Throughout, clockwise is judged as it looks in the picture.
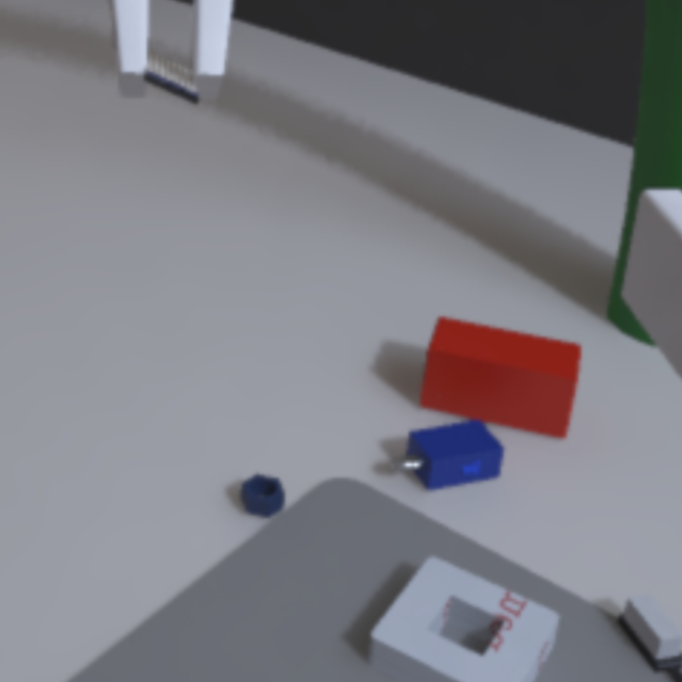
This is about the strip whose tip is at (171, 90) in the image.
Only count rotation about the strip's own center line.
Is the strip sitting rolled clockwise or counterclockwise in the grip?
Clockwise
